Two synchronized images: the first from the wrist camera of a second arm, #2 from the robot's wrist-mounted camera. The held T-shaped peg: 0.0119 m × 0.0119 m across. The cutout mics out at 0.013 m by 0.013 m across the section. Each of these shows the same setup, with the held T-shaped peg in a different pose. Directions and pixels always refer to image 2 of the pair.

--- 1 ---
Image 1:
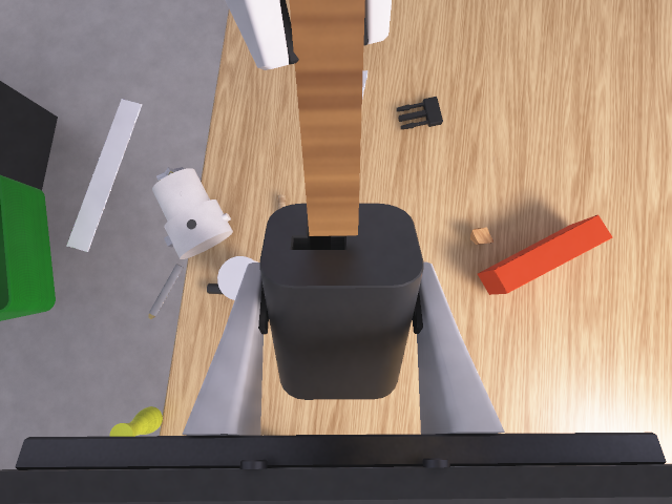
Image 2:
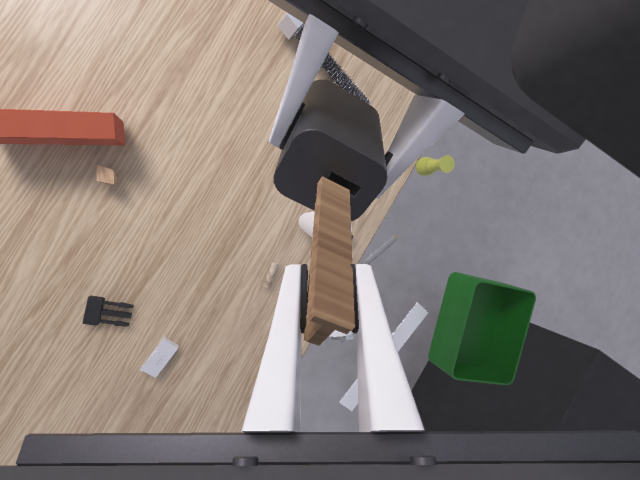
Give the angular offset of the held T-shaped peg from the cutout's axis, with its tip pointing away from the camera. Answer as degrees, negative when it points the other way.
0
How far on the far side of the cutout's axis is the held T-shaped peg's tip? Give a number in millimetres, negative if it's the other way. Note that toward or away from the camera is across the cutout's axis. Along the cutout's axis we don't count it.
-0.9
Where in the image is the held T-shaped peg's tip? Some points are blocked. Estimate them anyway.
x=328, y=193

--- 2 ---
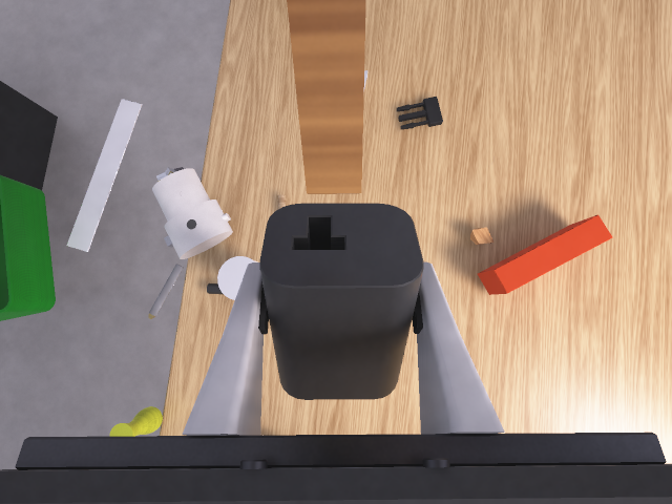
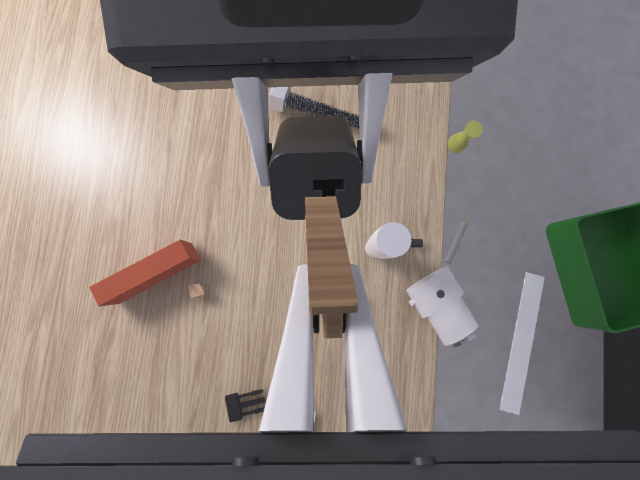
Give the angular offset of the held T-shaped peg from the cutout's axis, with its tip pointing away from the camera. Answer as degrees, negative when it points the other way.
3
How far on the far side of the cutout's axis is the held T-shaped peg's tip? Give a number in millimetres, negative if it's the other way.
-1.3
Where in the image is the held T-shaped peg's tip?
x=320, y=210

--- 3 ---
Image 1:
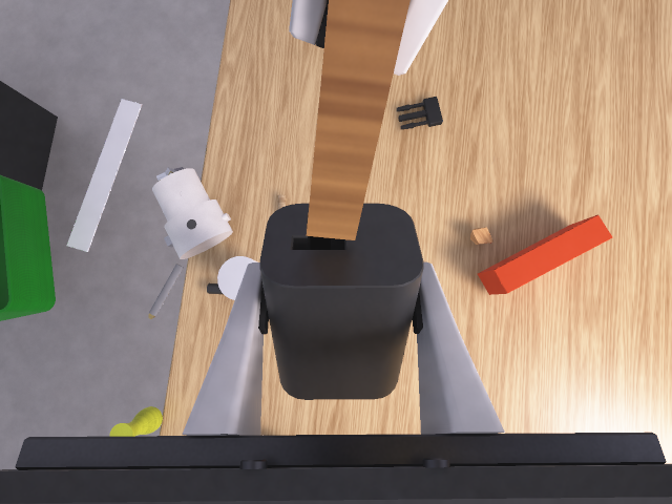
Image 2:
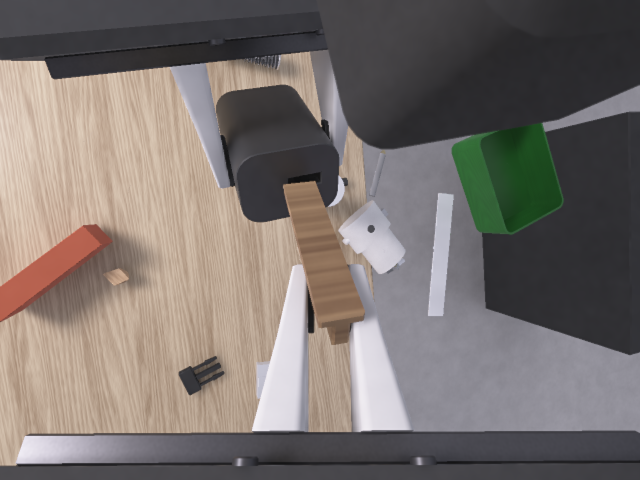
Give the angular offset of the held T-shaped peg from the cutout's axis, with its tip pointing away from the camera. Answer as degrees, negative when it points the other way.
7
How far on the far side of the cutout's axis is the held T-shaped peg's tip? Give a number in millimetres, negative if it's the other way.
-1.1
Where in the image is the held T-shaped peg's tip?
x=299, y=195

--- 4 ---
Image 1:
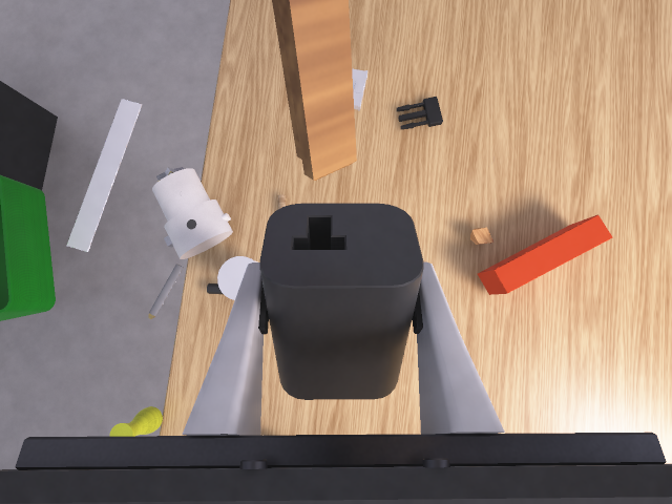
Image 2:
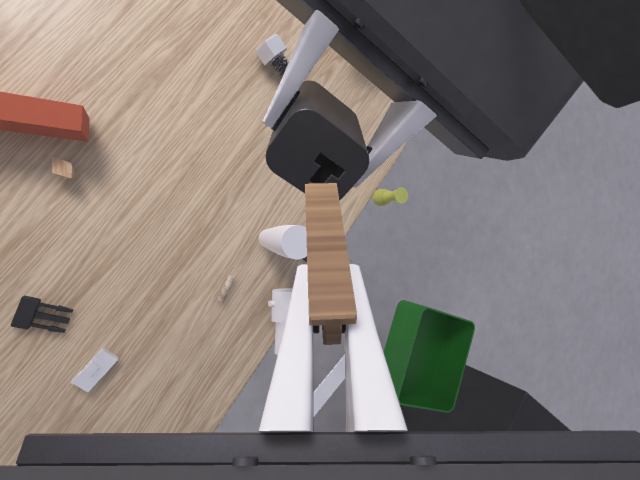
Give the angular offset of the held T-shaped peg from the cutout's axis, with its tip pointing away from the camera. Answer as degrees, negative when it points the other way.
-5
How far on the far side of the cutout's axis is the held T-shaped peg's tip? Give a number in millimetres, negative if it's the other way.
0.7
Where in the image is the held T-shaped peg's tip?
x=320, y=195

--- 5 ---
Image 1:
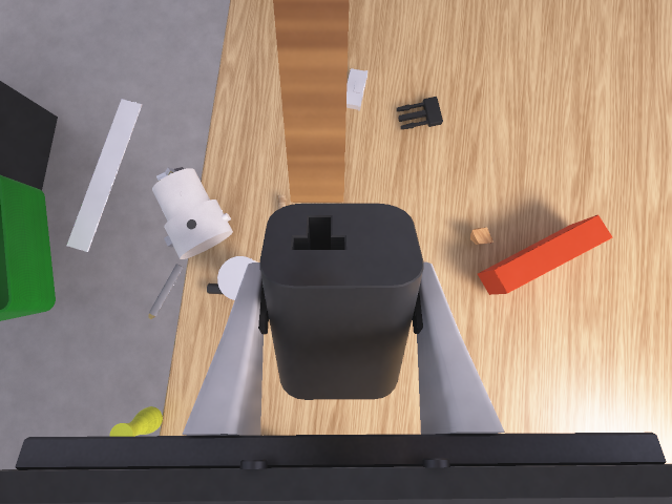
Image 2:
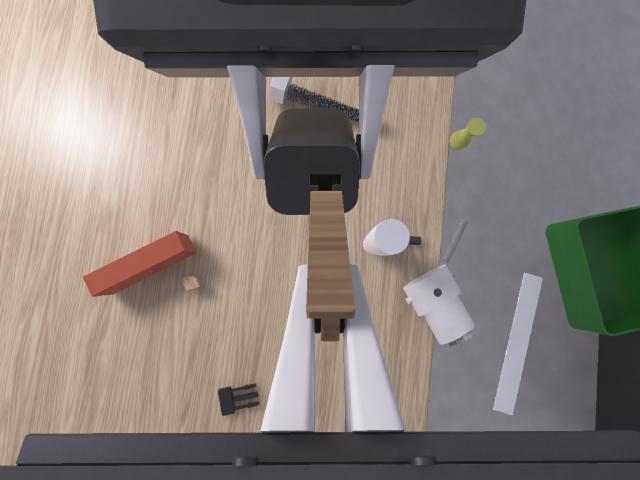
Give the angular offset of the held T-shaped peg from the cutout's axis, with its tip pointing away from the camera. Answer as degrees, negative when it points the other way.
0
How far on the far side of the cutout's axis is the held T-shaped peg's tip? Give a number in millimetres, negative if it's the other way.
0.0
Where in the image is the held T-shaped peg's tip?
x=326, y=204

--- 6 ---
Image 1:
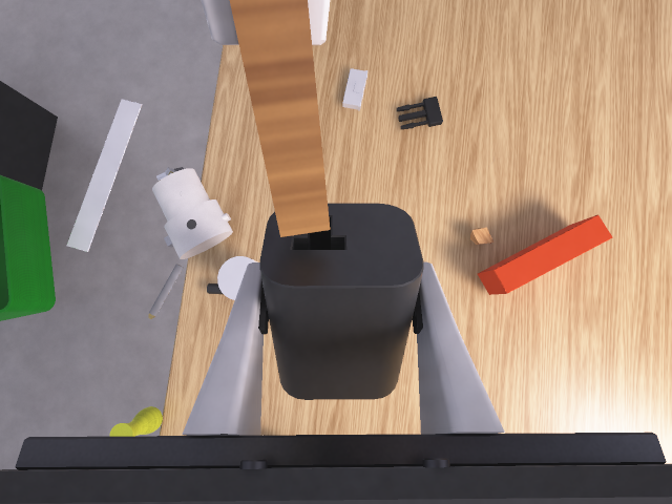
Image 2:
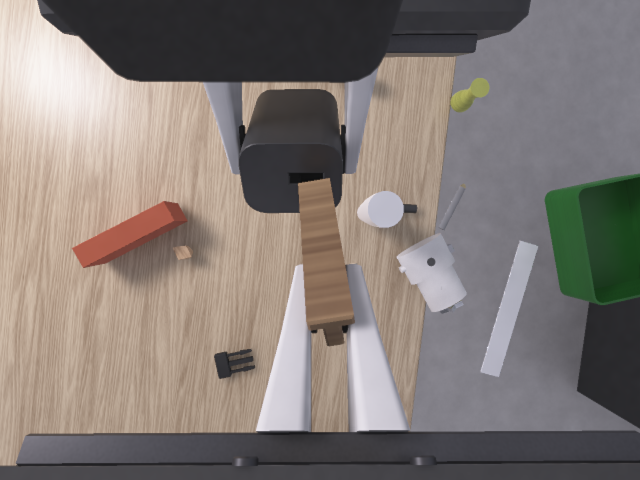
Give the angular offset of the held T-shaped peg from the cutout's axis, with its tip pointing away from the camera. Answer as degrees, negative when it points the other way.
0
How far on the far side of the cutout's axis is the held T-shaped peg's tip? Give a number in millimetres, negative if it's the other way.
-0.8
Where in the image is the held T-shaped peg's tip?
x=316, y=192
